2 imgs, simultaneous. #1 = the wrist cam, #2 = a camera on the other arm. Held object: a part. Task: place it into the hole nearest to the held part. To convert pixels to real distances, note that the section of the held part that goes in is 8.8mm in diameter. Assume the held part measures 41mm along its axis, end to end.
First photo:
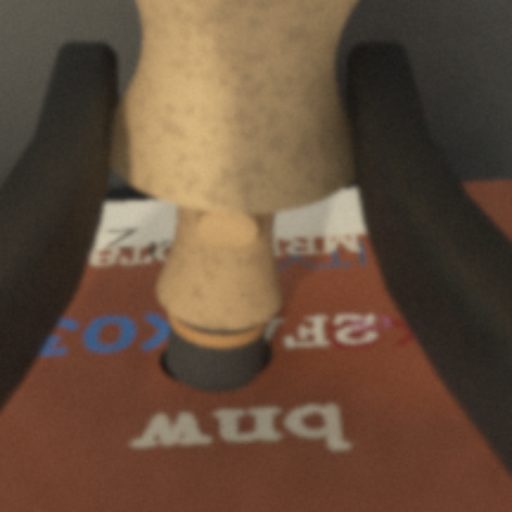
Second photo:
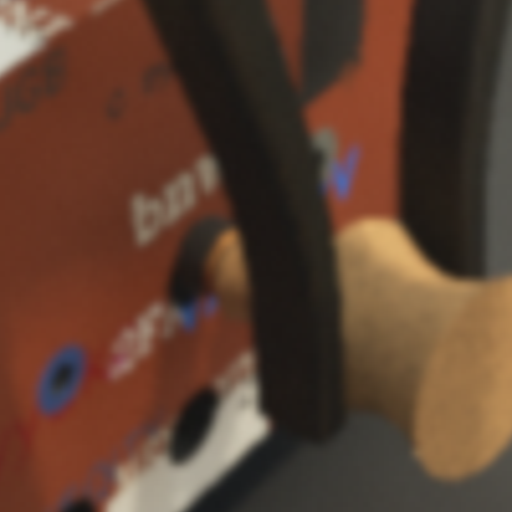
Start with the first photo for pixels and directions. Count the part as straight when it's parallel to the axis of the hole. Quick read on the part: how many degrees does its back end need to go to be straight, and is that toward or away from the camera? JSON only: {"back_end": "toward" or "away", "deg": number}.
{"back_end": "away", "deg": 8}
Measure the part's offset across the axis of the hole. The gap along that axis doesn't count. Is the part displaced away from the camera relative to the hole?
No
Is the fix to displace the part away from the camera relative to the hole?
Yes
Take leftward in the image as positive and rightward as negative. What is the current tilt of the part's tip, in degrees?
7°
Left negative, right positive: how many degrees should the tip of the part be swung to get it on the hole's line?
7°
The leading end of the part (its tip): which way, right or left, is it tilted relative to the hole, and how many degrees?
Left, 7°
